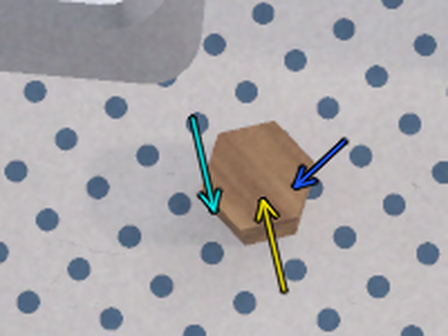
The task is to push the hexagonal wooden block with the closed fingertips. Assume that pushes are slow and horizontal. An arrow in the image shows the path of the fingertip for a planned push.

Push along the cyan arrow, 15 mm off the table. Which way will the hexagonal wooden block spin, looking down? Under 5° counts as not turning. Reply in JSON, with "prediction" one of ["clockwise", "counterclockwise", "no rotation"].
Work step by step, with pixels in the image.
The push goes from [192, 117] to [213, 210].
In the image, it goes mostly down.
The center of mass is at [259, 186].
The push's line passes left of the center of mass.
Pushing down, left of the center of mass, turns it counterclockwise.
Answer: {"prediction": "counterclockwise"}
